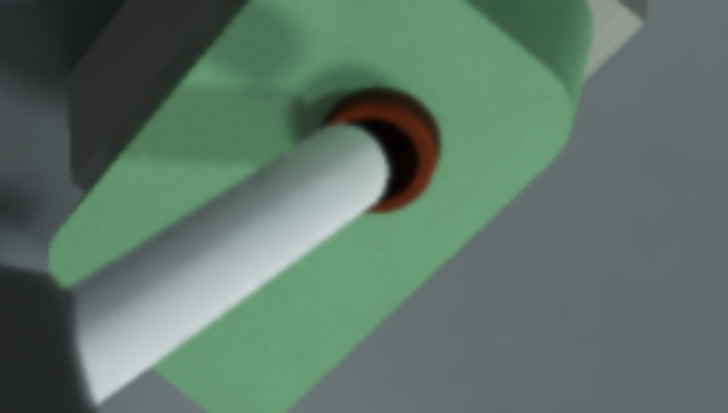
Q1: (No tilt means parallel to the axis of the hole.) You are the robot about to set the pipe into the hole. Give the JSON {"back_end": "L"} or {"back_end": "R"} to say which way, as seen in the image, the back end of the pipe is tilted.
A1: {"back_end": "L"}

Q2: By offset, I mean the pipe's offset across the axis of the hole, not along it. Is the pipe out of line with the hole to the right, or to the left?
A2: left

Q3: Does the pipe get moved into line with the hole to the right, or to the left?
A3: right

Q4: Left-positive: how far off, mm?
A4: 2.4 mm

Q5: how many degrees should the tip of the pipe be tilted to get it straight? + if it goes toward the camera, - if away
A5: +2°

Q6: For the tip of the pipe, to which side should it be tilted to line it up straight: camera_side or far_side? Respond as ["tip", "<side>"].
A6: ["tip", "camera_side"]

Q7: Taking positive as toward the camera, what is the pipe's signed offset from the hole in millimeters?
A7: +2.1 mm

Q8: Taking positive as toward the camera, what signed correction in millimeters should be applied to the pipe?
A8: -2.1 mm
